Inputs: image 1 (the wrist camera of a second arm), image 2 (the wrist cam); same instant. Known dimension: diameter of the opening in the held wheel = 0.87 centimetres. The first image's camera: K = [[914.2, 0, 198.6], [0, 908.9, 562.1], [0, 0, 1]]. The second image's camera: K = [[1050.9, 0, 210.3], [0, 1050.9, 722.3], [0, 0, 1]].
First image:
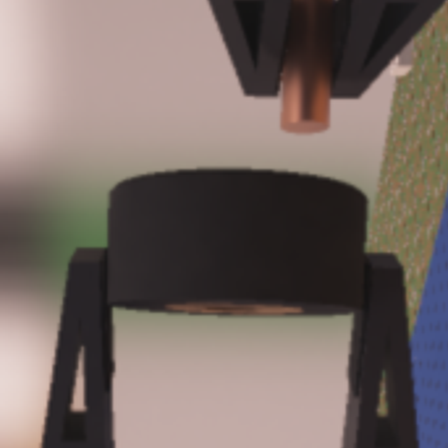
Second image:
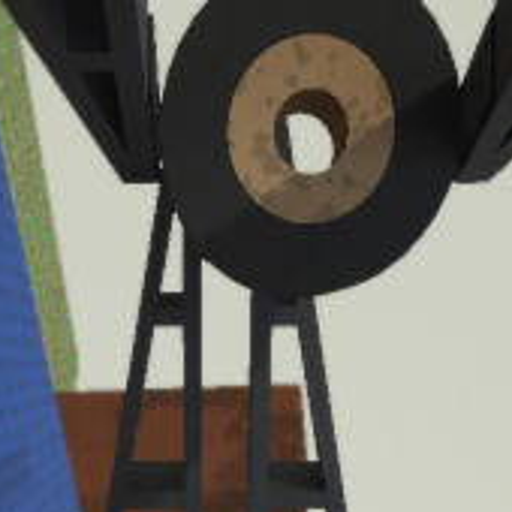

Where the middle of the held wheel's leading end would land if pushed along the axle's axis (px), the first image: (239, 124)
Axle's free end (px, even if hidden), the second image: (229, 155)
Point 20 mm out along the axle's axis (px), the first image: (298, 282)
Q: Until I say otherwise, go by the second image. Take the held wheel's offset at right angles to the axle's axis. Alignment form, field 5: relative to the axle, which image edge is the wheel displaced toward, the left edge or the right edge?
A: Right edge
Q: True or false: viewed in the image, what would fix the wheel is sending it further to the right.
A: False
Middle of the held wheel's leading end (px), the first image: (237, 194)
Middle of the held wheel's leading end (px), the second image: (298, 152)
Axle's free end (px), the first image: (304, 127)
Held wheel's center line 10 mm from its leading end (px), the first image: (235, 271)
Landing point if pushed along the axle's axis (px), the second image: (293, 162)
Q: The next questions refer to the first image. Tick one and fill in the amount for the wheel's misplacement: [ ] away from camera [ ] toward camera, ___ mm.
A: Toward camera, 1.3 mm
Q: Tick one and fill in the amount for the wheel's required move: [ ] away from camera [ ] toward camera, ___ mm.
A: Away from camera, 1.3 mm
